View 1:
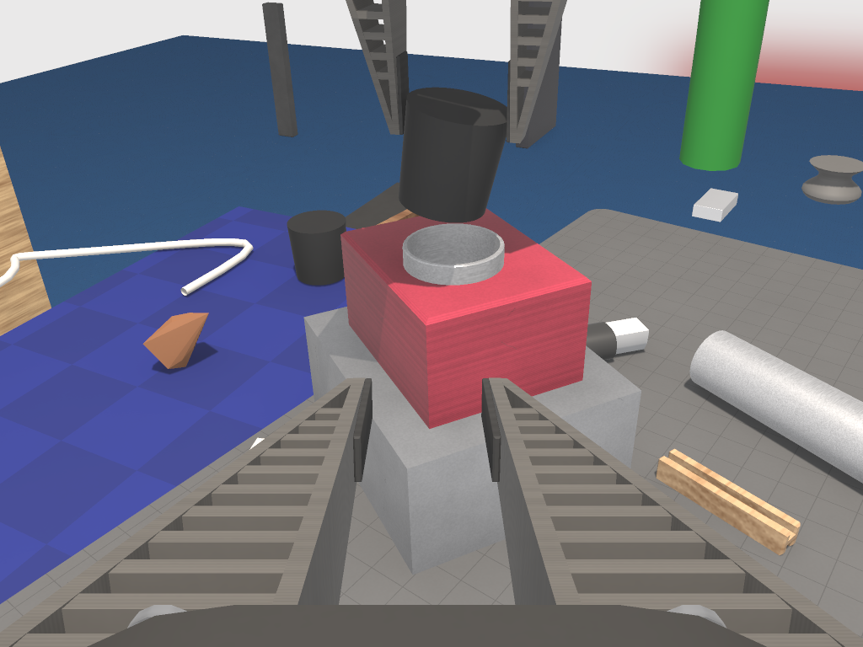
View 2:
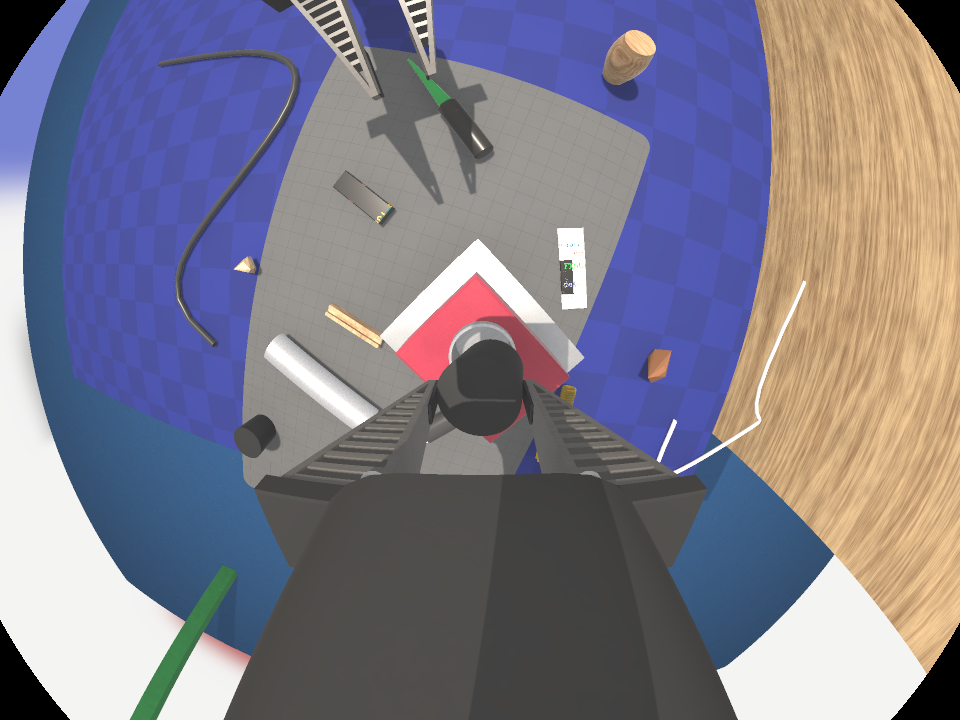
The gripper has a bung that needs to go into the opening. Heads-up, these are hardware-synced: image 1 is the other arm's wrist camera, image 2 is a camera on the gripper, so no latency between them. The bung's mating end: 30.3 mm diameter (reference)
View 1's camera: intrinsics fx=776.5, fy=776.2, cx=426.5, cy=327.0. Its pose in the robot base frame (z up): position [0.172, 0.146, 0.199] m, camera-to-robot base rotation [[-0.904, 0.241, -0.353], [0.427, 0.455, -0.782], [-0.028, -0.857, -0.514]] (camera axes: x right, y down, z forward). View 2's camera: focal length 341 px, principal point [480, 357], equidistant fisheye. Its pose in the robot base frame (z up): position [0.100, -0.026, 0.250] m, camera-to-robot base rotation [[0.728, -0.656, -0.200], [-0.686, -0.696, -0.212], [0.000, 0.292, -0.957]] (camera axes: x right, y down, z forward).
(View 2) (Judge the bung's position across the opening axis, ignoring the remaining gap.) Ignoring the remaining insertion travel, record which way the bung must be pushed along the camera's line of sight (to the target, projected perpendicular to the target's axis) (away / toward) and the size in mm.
Toward, 2.1 mm
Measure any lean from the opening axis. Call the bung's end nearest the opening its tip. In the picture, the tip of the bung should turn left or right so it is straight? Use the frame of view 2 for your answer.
left
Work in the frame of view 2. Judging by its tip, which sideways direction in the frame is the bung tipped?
Right
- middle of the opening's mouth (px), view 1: [453, 243]
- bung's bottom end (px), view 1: [442, 202]
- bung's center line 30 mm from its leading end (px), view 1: [458, 111]
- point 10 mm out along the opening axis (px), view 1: [453, 215]
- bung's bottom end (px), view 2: [492, 369]
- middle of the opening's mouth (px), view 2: [482, 357]
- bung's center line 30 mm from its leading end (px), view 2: [479, 395]
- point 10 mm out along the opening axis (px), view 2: [482, 363]
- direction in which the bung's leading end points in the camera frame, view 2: [0.19, -0.29, 0.94]
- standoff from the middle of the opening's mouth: 13.3 mm
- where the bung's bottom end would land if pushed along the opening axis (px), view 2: [491, 361]
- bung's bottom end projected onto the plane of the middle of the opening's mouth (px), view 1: [442, 239]
